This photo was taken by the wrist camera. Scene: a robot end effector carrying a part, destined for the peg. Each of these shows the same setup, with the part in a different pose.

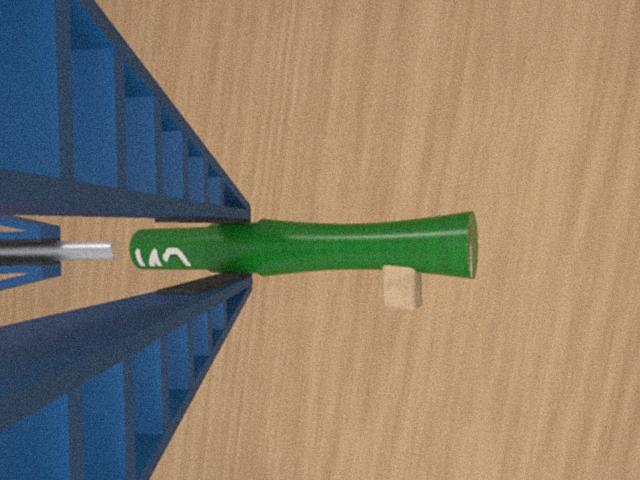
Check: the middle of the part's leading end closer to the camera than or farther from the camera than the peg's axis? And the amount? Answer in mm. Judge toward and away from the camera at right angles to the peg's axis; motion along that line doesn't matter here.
1.4 mm closer
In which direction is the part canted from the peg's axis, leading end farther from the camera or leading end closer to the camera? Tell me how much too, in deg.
10° farther
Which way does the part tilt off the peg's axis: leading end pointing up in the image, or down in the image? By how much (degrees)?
0°

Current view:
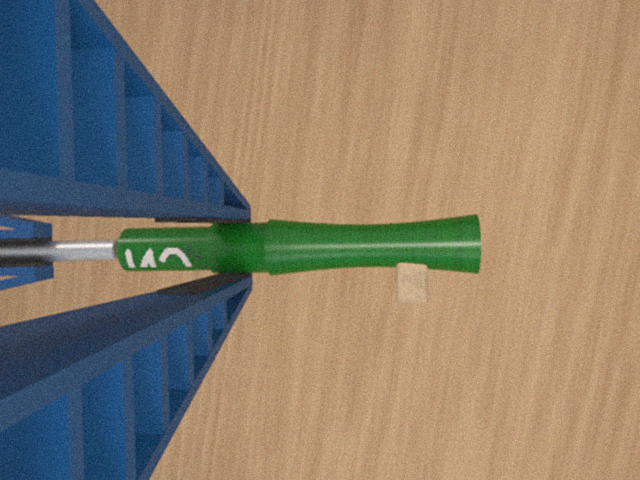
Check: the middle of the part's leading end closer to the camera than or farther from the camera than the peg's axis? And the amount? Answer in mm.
0.0 mm
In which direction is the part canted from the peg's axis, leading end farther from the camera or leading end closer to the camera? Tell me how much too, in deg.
0°
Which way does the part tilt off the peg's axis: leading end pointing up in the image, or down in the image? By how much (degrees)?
0°

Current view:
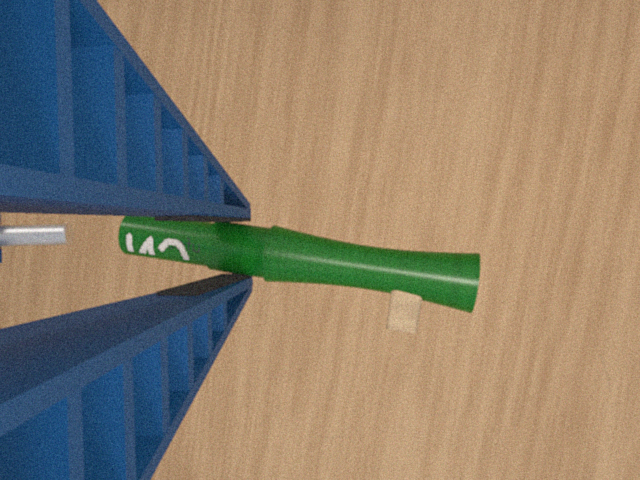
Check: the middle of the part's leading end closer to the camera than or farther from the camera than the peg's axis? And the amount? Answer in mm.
2.1 mm closer
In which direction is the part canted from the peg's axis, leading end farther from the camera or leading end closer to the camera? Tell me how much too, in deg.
7° farther
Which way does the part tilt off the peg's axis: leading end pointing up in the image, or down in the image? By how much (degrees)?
9° up

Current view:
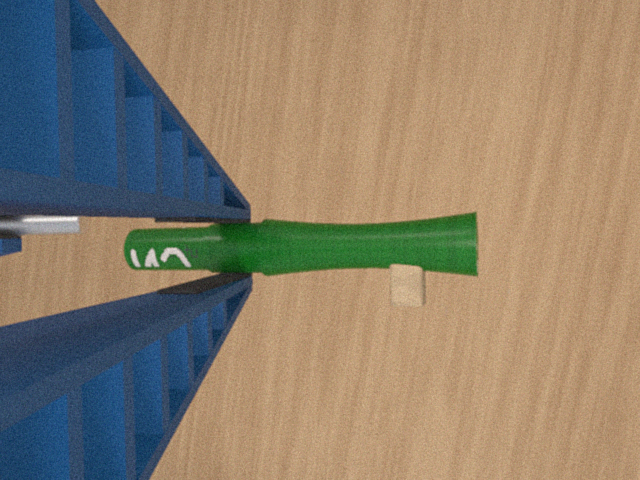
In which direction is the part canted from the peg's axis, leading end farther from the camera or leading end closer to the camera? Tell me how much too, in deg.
11° farther
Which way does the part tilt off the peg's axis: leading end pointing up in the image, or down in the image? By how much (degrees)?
0°

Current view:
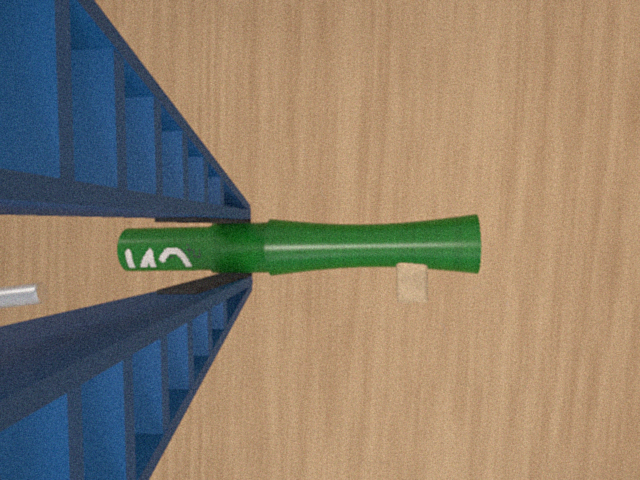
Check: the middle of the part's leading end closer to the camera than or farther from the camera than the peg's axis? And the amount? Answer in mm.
2.8 mm farther
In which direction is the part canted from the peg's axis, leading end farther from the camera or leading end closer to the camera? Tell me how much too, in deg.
0°
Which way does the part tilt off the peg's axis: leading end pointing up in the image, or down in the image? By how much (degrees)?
6° up

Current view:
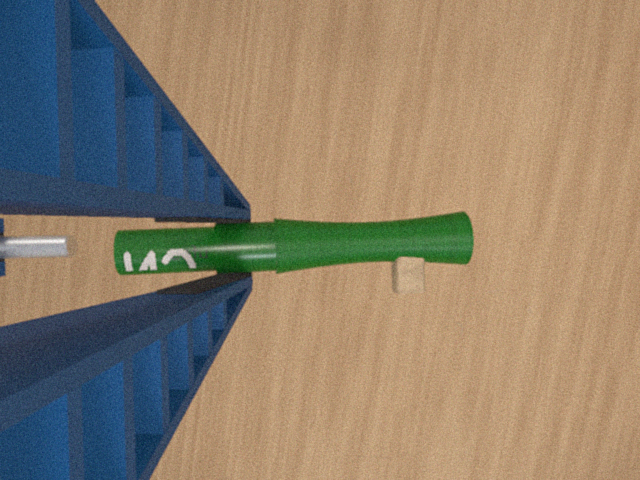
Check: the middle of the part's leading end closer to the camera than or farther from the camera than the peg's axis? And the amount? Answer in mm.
0.4 mm farther
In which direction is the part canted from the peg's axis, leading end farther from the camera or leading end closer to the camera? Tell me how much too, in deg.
15° closer
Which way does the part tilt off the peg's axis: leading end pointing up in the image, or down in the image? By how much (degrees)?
1° down

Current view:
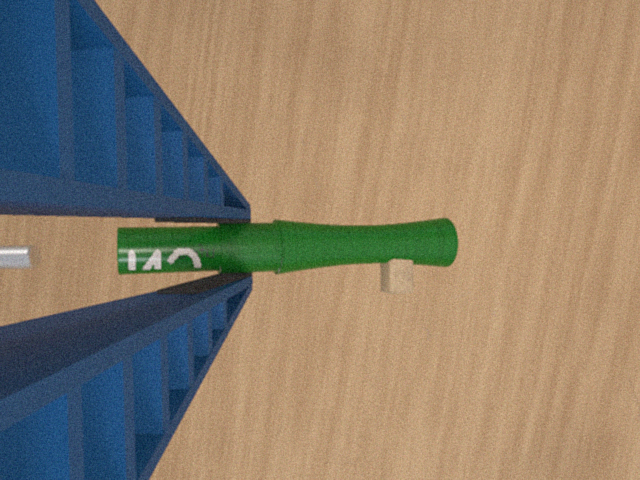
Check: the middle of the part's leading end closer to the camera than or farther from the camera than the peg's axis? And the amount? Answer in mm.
1.3 mm farther
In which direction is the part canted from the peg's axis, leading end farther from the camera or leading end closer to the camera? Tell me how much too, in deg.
22° closer
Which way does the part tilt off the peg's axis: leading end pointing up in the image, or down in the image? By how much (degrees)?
1° down

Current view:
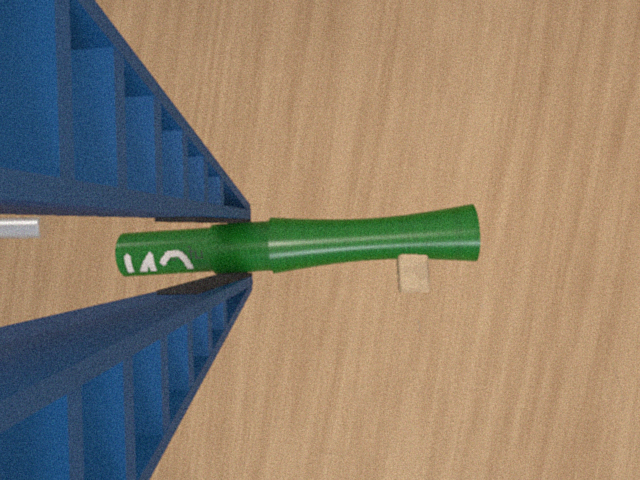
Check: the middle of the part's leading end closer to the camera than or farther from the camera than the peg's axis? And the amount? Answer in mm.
0.1 mm closer
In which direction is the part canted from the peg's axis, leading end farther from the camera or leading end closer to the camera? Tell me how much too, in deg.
1° closer
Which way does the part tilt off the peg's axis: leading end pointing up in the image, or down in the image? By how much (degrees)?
3° down
